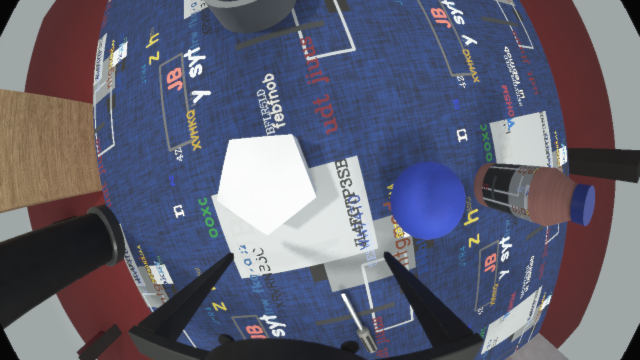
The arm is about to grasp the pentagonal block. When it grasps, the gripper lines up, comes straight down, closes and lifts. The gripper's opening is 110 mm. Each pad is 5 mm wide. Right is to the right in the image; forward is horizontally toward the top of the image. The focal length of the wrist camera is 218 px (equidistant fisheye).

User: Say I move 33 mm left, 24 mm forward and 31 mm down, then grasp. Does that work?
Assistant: No.

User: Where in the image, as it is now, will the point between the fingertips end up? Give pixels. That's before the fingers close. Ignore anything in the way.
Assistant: [268, 213]
